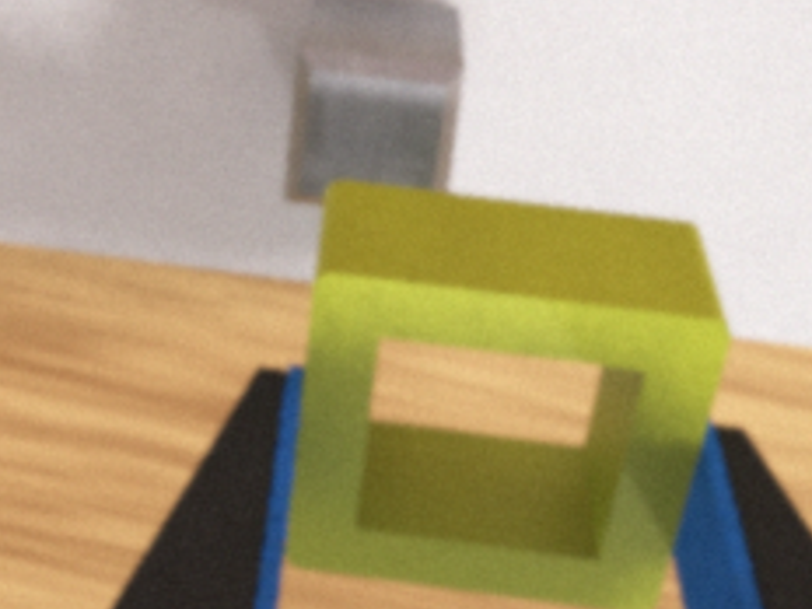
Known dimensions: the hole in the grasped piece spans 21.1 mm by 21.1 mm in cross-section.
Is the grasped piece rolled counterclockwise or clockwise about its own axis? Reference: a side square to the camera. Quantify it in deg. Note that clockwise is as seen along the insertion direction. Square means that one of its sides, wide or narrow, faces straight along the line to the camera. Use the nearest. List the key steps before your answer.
Across its leading end, its midline runs from (311, 323) to (666, 367)
Square to the camera, that would run from (311, 348) to (670, 341)
So it's rolled about 10° clockwise
=> clockwise, 10°
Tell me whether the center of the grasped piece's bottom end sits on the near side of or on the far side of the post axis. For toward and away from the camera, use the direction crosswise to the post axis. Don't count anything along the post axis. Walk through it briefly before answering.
Leading end at (487, 345), post at (371, 141)
Gap along the axis ≈ 13.7 mm
Pushed straight on, it lands at (481, 276)
Its miss has a component of 133.6 px to the far side
Scale that way ≈ 9.2 px/mm
Offset = 133.6 / 9.2 = 14.5 mm
=> far side
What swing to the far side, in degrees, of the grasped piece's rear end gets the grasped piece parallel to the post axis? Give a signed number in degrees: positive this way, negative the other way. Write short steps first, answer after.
Leading end at (487, 345)
10 mm back along its center line: (492, 423)
If it were straight, that would be at (492, 405)
The difference has a component of 19.1 px to the far side
At about 10.45 px/mm, that's 19.1 / 10.45 = 1.8 mm
Its rear end leans asin(1.8 / 10) = 10° that way, so its leading end points to the near side
=> -10
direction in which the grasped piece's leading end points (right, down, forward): [0.10, -0.43, 0.90]
